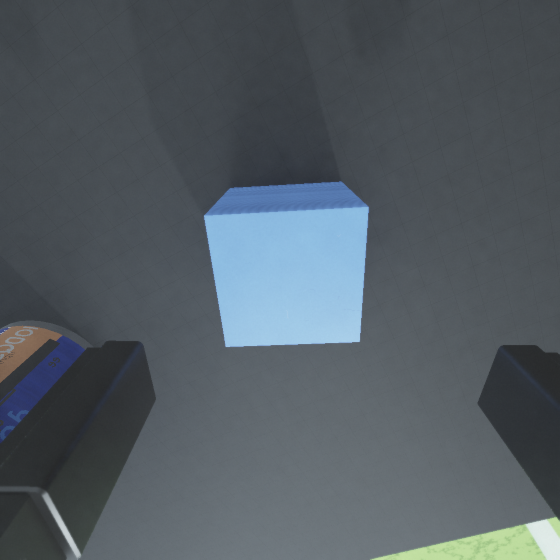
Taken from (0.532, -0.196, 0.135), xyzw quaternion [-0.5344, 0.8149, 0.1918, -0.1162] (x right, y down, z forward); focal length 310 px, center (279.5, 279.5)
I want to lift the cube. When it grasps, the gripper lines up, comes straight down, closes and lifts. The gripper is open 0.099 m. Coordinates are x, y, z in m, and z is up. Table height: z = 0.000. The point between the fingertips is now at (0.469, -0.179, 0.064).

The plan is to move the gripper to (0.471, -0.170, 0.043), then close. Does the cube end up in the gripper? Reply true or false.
true

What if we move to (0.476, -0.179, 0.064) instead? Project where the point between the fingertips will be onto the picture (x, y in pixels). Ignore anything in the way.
(307, 355)

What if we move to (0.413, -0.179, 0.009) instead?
(345, 374)

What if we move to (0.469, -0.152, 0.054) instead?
(241, 375)

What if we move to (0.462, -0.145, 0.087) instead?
(210, 495)
